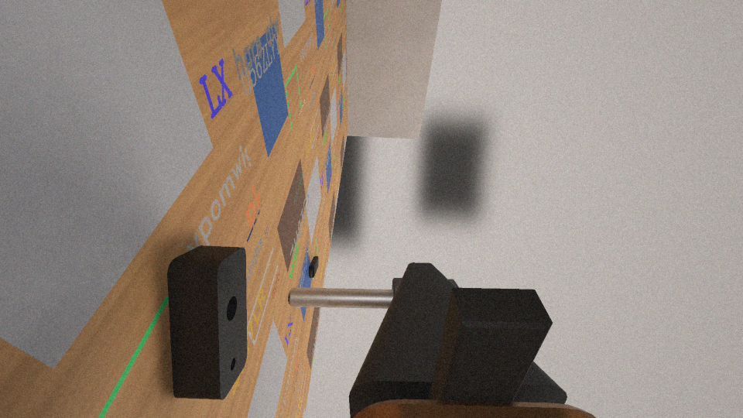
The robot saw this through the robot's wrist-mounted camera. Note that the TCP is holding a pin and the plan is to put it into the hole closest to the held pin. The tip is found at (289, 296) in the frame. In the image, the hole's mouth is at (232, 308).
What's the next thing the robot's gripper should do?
Swing the pin's rear end 2.1° further from the camera, pivoting on its tip. Shift the pin 4.6 mm toward the bottom of the picture and 2.2 mm nearer to the camera. Then guide it straight in.
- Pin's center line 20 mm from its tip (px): (346, 298)
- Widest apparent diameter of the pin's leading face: 13 px
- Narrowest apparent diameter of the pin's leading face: 3 px
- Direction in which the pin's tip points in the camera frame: [-1.00, -0.02, 0.01]
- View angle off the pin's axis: 75.4°
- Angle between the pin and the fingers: 90.0°
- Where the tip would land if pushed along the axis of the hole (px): (236, 294)
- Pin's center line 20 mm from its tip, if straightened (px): (346, 299)
